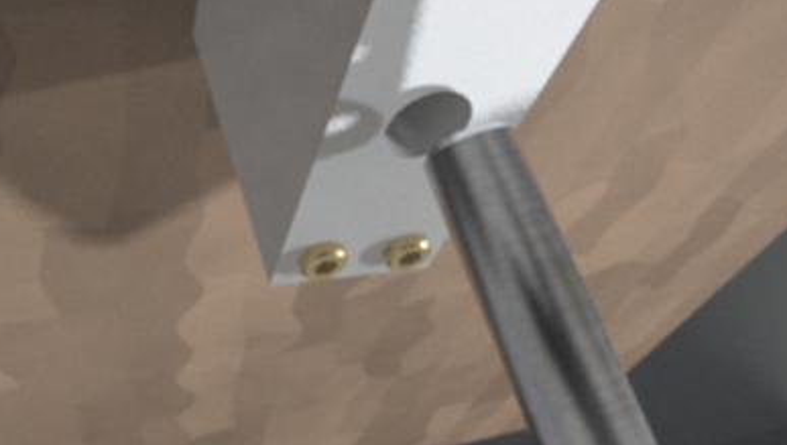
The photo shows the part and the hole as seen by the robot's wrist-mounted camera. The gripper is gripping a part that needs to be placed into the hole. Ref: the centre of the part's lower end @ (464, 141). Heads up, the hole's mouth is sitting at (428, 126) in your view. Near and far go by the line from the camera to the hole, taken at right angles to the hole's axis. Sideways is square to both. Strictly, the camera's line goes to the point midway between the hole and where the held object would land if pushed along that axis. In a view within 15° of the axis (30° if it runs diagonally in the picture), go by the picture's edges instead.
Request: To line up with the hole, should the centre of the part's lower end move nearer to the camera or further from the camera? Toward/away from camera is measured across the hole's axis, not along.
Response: Further
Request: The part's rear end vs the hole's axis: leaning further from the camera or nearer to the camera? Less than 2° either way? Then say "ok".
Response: Further
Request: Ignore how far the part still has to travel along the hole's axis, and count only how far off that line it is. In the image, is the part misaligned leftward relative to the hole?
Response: No
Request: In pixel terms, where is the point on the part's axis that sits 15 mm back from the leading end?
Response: (528, 290)
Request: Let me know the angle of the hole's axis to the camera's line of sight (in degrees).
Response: 53°
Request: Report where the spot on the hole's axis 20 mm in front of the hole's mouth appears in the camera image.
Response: (514, 290)
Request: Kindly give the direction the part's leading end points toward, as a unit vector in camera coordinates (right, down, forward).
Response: [-0.31, -0.92, 0.25]
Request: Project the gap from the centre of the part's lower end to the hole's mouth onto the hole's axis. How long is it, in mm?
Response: 5.4 mm
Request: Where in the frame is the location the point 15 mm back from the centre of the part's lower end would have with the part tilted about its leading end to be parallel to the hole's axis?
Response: (537, 271)
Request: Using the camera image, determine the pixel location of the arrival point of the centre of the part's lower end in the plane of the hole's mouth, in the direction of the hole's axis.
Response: (442, 101)
